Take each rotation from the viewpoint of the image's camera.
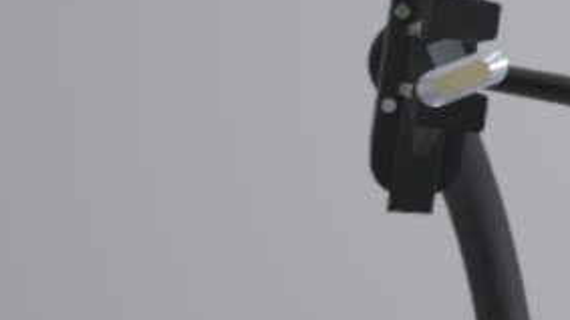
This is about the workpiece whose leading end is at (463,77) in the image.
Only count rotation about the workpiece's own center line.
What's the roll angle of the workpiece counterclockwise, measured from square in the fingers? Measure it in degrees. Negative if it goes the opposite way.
30.4
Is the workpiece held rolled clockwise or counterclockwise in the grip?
counterclockwise
